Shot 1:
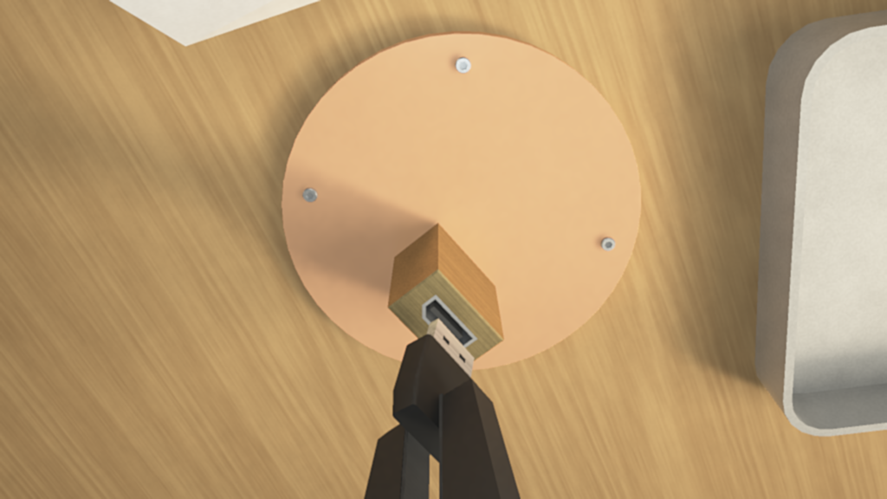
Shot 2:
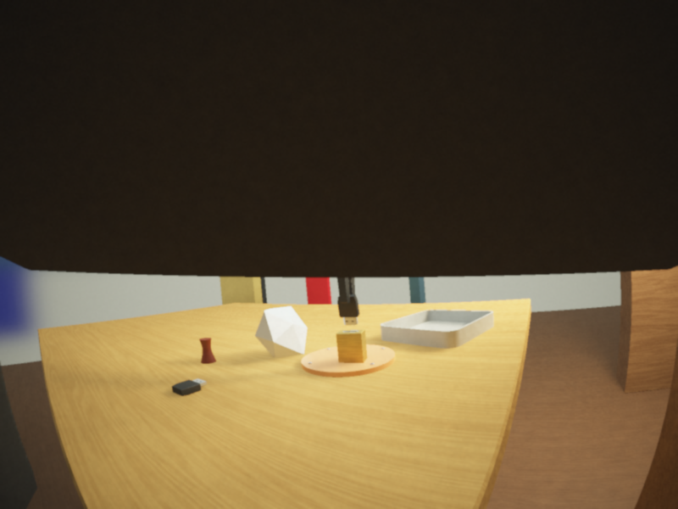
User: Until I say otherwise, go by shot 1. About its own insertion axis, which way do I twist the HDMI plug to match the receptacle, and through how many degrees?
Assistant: Counterclockwise, through 2 degrees.
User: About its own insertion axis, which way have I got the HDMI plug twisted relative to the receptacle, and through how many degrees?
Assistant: Clockwise, through 2 degrees.
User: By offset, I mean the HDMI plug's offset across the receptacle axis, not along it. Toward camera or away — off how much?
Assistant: 0.6 mm away from the camera.
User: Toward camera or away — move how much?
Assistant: 0.6 mm toward the camera.
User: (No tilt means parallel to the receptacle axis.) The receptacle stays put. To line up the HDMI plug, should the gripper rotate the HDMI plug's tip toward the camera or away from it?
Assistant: Rotate the tip 8° away from the camera.
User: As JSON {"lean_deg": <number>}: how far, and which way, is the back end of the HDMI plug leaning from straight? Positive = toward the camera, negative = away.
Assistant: {"lean_deg": -8}
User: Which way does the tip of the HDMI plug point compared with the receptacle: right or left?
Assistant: Right
